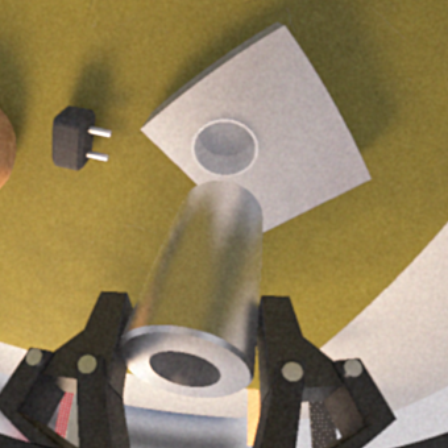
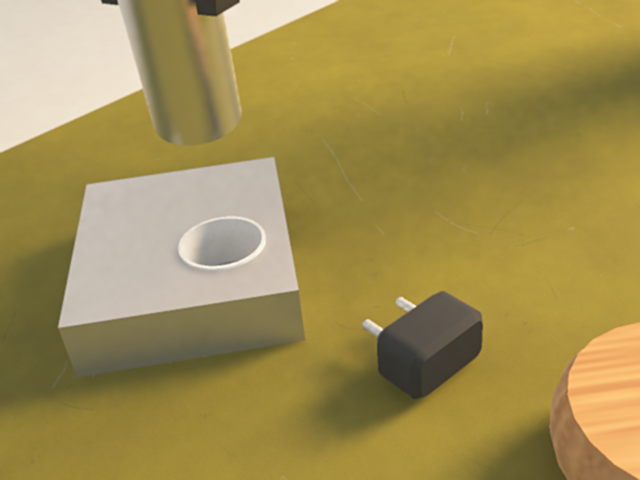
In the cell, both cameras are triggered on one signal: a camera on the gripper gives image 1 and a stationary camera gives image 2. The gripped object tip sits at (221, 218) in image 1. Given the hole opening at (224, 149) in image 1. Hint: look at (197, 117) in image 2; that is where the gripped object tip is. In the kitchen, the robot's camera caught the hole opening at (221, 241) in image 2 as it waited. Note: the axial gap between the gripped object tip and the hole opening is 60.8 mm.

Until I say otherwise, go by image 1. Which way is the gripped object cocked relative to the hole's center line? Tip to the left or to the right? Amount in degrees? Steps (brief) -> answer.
Tip at (221, 218)
50 mm back along its center line: (198, 309)
If it were straight, that would be at (216, 324)
The difference has a component of 17.7 px to the left
At about 3.32 px/mm, that's 17.7 / 3.32 = 5.3 mm
Its tail end leans asin(5.3 / 50) = 6° that way, so its tip points to the right
Final answer: 6 degrees right
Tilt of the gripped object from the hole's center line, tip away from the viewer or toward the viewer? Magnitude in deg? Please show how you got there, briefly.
If it were straight, the gripped object would be seen about 41° from end-on
It's seen about 33° from end-on
Its tail end leans 41 - 33 = 8° toward the viewer, so its tip points away from the viewer
Final answer: 8 degrees away
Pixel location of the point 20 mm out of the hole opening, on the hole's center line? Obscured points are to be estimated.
(223, 167)
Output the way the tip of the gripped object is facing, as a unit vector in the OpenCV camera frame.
[0.12, -0.65, 0.75]
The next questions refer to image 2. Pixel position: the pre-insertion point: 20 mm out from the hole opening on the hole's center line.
(214, 203)
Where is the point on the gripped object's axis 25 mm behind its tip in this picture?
(185, 63)
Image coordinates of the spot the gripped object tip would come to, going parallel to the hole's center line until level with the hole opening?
(222, 241)
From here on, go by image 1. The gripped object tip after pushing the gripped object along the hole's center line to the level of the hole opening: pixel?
(224, 149)
